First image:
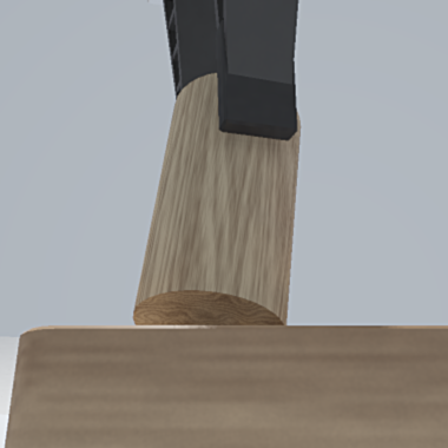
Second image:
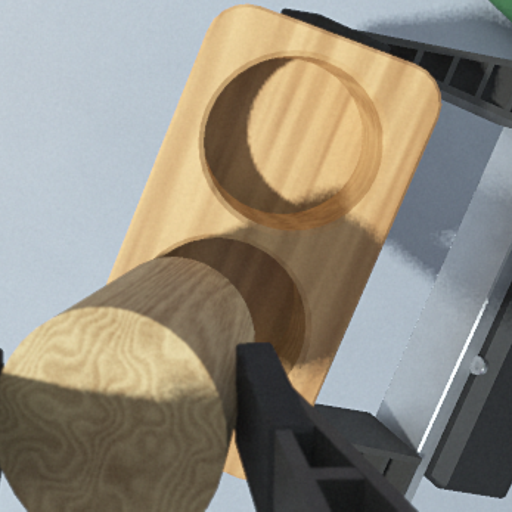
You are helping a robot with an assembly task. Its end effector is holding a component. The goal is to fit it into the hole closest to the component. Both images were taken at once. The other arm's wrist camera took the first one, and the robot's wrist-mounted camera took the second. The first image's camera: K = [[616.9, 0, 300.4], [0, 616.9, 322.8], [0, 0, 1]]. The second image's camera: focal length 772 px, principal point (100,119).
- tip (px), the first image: (210,328)
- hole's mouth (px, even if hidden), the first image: (217,362)
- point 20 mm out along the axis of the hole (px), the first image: (222,259)
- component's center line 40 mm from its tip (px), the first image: (231,168)
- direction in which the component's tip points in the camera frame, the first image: [-0.05, 0.89, -0.45]
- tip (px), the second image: (175,335)
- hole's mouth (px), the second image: (218,324)
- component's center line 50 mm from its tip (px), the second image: (111,420)
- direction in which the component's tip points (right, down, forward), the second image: [0.25, 0.05, 0.97]
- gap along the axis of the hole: 8.7 mm
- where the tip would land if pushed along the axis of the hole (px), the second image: (176,321)
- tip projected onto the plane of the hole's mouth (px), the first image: (208,371)
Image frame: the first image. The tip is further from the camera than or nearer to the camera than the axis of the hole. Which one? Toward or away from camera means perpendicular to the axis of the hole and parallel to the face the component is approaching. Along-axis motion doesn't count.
further
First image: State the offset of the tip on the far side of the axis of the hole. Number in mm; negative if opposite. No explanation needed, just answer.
8.2
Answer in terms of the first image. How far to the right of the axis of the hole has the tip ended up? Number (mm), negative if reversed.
-1.6
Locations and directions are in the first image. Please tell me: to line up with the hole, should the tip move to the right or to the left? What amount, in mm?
right, 1.6 mm
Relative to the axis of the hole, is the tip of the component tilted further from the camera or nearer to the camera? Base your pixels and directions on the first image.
nearer
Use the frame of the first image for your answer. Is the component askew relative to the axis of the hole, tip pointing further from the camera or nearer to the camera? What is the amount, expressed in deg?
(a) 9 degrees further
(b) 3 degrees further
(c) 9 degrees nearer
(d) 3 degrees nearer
c
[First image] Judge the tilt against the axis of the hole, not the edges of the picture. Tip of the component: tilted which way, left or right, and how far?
4° to the left
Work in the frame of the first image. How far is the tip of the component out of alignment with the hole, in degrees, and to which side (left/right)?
4 degrees, left
